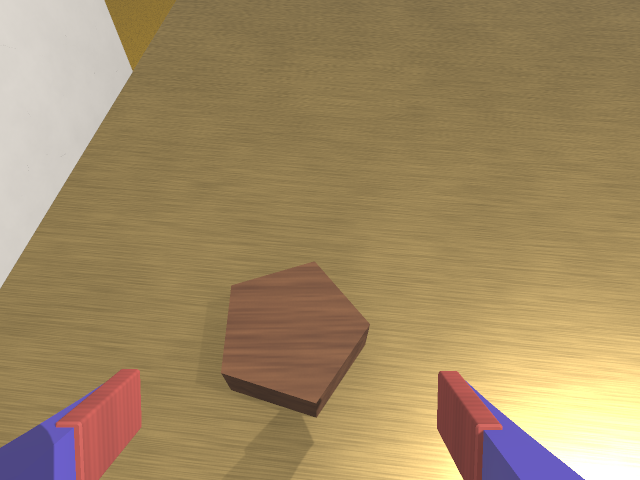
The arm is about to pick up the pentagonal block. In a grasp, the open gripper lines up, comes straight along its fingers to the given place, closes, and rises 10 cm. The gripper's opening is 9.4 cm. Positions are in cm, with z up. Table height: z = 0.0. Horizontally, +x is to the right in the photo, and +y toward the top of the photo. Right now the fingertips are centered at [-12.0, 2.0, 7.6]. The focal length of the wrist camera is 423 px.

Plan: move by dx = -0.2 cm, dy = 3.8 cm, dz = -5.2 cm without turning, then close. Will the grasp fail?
Yes

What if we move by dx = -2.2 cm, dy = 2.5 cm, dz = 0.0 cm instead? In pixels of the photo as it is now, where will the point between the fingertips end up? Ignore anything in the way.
[230, 324]

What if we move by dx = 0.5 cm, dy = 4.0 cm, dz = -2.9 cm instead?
[308, 321]

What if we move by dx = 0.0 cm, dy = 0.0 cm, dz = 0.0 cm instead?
[289, 399]
